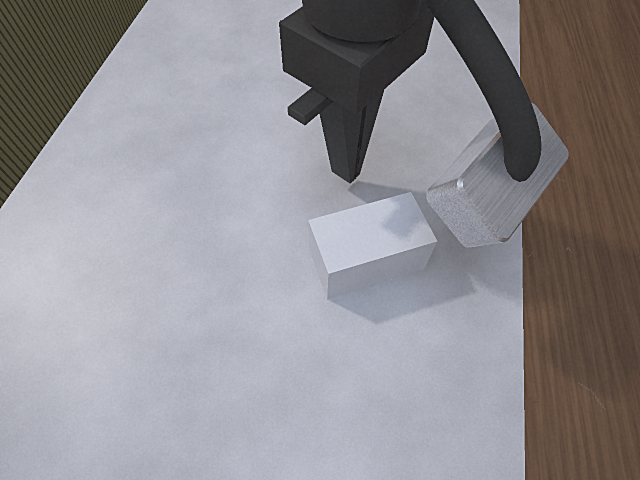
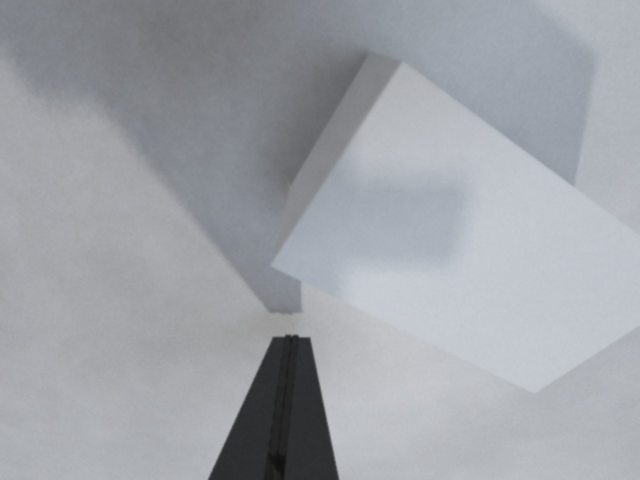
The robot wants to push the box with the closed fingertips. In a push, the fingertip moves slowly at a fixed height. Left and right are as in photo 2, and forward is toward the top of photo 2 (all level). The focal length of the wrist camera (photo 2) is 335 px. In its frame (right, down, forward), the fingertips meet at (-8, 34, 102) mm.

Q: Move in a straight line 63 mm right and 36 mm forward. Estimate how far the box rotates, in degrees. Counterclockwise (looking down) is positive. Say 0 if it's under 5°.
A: 41
